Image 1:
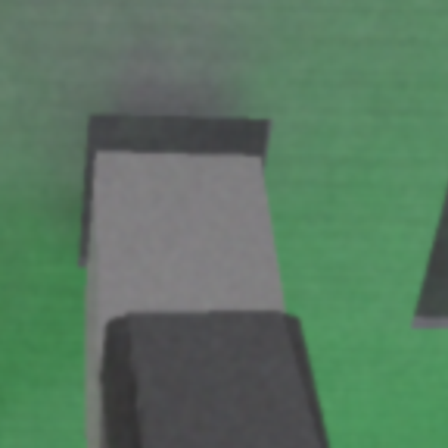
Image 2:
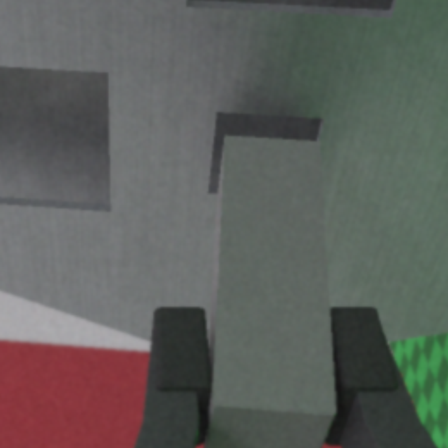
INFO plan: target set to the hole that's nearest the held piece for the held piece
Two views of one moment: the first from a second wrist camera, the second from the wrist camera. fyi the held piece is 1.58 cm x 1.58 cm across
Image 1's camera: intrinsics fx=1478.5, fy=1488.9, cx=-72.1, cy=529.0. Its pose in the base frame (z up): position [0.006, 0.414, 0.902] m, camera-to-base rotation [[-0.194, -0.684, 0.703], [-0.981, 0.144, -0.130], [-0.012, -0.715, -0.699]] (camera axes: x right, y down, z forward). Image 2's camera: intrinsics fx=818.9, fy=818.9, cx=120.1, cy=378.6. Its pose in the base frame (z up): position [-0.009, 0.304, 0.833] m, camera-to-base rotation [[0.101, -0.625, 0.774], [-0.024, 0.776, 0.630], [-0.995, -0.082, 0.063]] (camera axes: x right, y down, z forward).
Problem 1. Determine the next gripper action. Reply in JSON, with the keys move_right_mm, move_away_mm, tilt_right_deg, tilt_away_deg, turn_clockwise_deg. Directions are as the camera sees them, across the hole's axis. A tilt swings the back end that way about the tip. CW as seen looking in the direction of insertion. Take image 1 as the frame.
{"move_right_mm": 0.3, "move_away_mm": -0.5, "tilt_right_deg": 0, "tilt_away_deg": 0, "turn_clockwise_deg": 0}
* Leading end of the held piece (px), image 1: (169, 222)
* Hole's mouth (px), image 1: (171, 196)
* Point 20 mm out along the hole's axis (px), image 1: (179, 313)
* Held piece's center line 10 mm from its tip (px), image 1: (173, 280)
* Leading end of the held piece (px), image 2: (265, 174)
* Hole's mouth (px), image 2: (262, 158)
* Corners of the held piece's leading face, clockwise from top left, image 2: (224, 134), (320, 140), (303, 211), (216, 205)
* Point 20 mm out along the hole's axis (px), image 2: (262, 238)
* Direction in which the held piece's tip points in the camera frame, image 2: [0.10, -0.81, 0.58]
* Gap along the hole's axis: 4.0 mm
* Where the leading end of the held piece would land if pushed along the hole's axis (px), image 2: (265, 159)
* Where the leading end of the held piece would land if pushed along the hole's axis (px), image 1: (168, 201)
